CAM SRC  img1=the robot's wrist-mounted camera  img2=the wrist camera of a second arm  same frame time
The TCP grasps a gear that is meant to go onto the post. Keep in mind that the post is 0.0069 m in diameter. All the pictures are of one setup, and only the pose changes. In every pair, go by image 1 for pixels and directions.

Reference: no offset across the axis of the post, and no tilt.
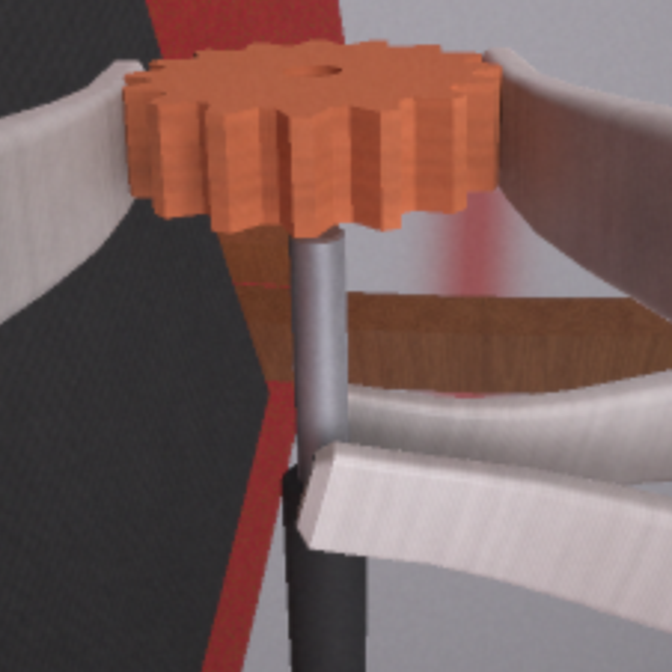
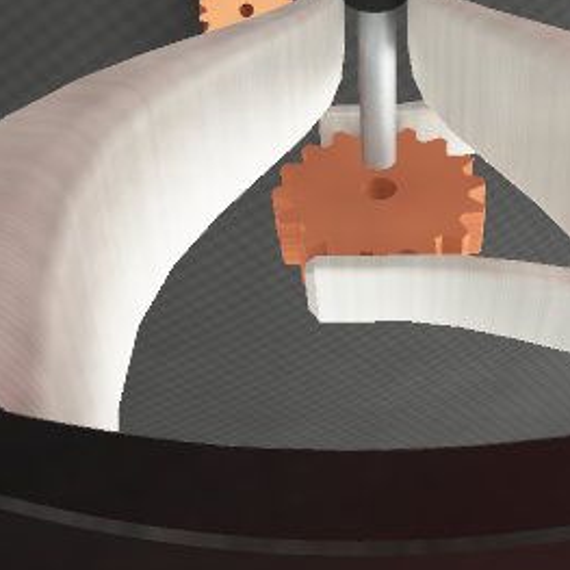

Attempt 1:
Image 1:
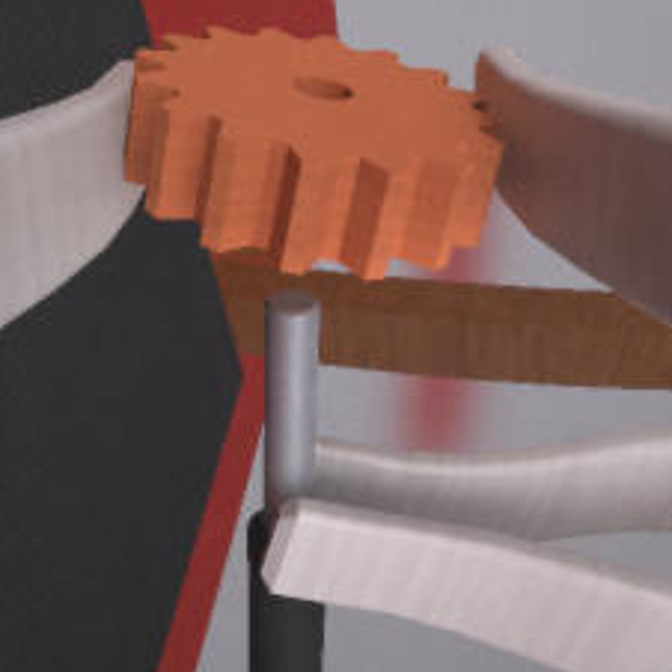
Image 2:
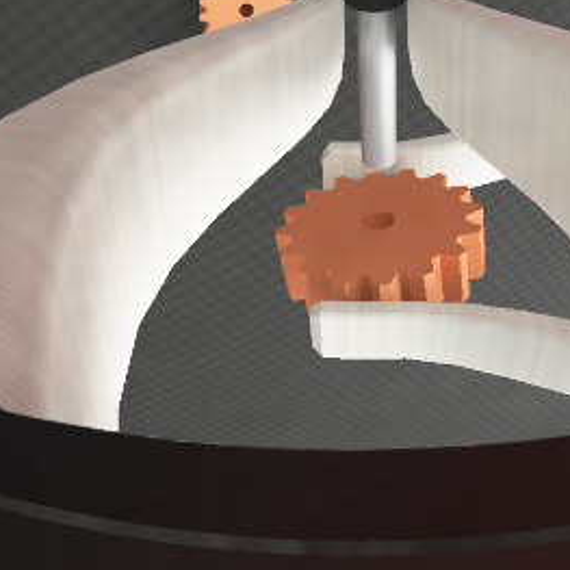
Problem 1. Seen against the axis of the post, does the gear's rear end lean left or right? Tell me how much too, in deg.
9 degrees right

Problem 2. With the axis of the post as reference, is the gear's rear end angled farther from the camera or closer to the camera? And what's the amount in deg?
6 degrees closer

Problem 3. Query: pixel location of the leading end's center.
(304, 182)

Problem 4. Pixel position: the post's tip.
(292, 300)

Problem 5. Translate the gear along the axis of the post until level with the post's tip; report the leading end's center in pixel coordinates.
(301, 299)

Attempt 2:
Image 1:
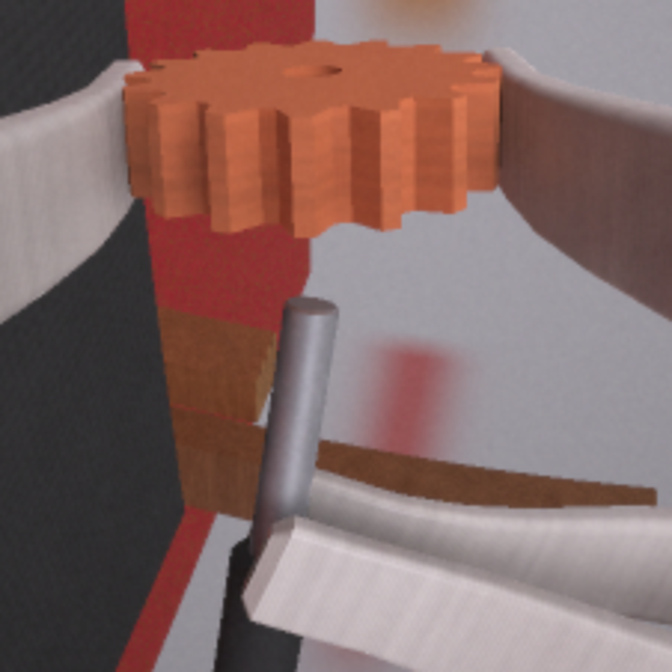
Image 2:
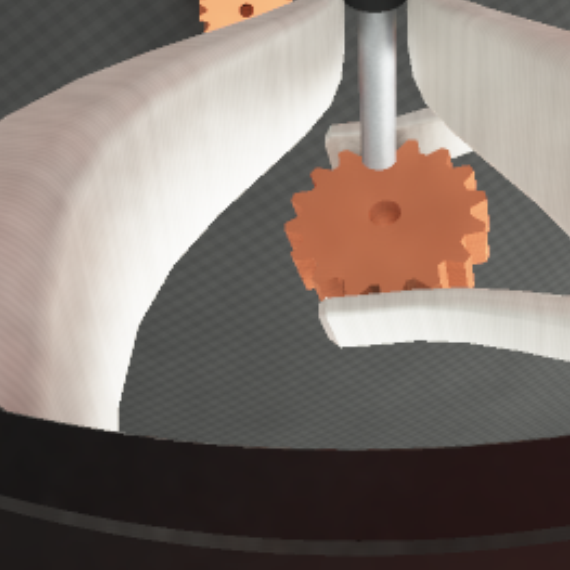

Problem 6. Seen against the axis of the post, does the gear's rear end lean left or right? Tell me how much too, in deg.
9 degrees left

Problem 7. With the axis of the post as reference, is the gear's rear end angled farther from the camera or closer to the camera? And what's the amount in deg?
9 degrees closer

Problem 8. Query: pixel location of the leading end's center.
(314, 171)

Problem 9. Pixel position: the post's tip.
(312, 303)

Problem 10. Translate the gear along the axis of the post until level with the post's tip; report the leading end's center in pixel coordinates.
(296, 304)
